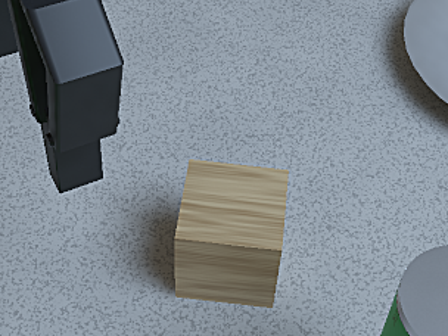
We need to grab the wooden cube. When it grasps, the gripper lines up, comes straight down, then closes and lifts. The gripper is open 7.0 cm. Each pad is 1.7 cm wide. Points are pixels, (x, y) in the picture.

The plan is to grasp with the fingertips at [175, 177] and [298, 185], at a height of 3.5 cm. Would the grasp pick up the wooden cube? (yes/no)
yes
